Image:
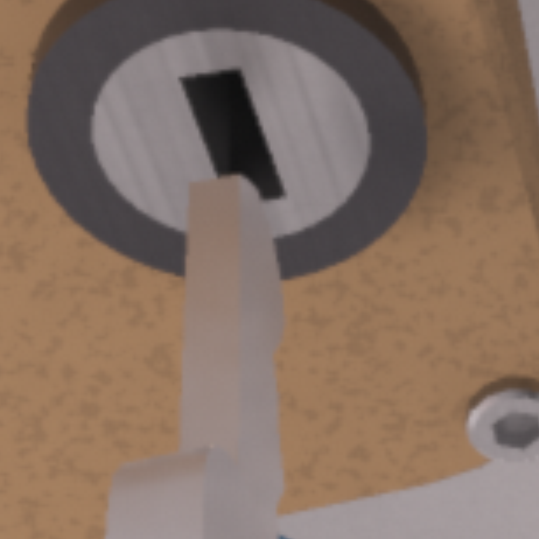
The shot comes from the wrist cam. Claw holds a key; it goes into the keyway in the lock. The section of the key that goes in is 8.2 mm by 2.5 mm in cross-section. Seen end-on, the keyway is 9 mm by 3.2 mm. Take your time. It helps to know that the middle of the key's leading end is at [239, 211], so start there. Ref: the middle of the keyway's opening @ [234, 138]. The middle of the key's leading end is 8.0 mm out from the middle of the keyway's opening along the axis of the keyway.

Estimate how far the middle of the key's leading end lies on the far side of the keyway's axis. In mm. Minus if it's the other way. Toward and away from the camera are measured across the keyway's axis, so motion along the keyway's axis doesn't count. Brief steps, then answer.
Tip at [239, 211], keyway at [234, 138]
Gap along the axis ≈ 8.0 mm
Pushed straight in, it lands at [239, 135]
Its miss has a component of 3.3 px toward the camera
Scale that way ≈ 14.8 px/mm
Offset = 3.3 / 14.8 = 0.2 mm
=> -0.2
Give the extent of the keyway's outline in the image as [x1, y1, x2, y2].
[178, 67, 287, 207]
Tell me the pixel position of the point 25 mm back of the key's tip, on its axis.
[237, 501]
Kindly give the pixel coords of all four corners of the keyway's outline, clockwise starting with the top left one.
[178, 76], [240, 67], [287, 196], [228, 207]
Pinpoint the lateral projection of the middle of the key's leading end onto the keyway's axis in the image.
[233, 214]
